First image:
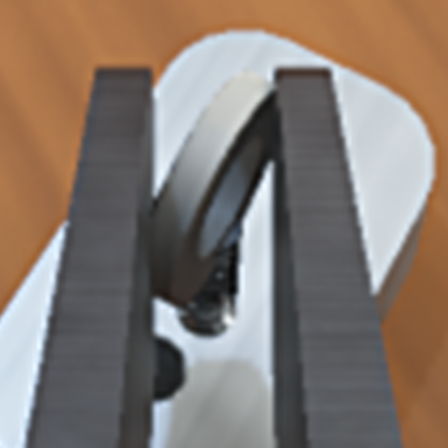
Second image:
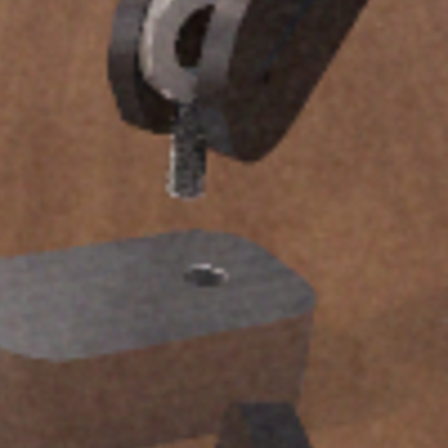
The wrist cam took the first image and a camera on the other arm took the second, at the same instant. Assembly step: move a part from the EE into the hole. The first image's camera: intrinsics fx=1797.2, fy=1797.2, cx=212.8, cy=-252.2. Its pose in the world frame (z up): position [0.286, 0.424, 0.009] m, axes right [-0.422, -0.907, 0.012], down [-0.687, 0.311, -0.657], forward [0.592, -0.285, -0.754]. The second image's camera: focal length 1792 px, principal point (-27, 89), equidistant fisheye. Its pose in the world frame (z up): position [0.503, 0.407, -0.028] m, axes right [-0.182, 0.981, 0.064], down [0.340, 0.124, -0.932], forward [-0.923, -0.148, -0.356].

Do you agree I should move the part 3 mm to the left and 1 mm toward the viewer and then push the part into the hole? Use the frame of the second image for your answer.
Not yet. That move goes the wrong way. Shift the part 3 mm to the right and 1 mm toward the viewer. Then push it straight in.
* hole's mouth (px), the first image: (152, 368)
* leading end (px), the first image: (206, 311)
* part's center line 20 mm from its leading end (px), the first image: (213, 163)
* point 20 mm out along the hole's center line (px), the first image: (148, 236)
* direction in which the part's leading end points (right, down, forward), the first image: [-0.02, 0.66, 0.75]
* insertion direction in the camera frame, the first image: [-0.01, 0.66, 0.75]
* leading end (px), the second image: (184, 192)
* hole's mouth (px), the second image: (205, 277)
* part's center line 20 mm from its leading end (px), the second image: (203, 10)
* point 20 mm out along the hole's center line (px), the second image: (228, 101)
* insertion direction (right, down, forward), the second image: [-0.06, 0.93, 0.36]
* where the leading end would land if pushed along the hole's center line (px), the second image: (175, 267)
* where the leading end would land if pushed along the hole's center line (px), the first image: (205, 365)
